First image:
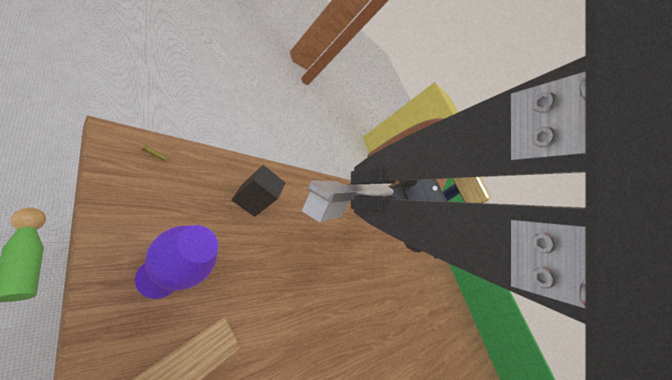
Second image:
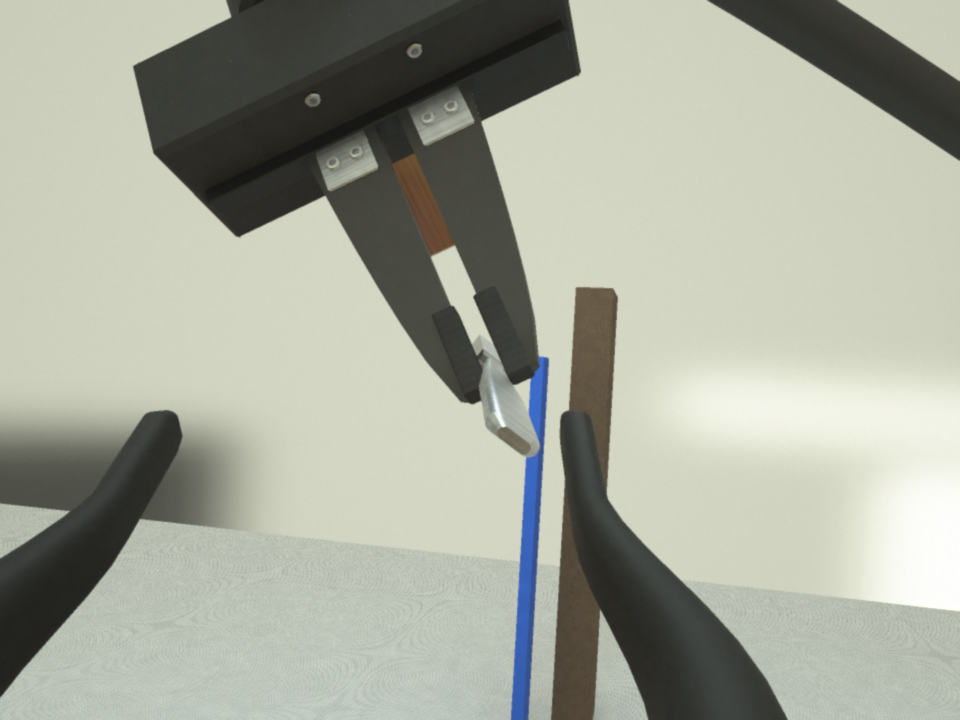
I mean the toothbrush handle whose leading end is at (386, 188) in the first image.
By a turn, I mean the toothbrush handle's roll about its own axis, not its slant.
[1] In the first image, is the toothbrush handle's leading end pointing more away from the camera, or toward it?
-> away
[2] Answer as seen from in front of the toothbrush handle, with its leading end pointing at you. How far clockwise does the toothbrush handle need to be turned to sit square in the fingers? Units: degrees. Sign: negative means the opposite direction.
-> 27
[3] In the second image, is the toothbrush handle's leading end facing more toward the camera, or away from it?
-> toward
